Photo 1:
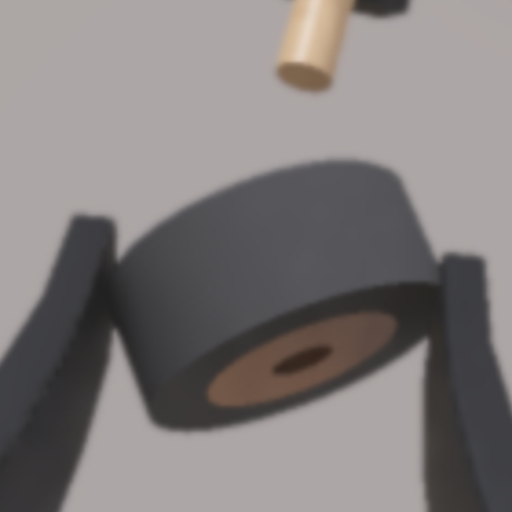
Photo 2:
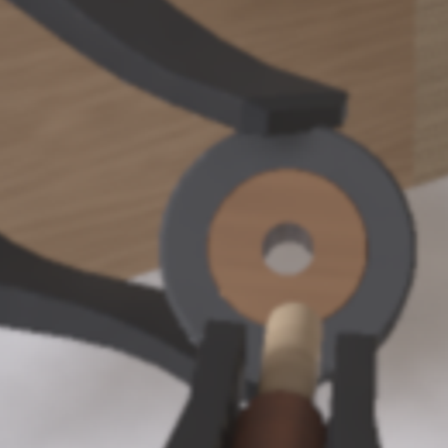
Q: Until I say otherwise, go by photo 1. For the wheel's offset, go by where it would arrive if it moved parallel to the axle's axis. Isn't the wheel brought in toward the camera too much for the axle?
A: Yes

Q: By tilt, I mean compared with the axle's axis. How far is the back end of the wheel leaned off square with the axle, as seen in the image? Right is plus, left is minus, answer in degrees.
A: 34°

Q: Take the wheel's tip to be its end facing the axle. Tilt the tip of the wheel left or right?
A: Right

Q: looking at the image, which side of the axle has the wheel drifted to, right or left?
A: left
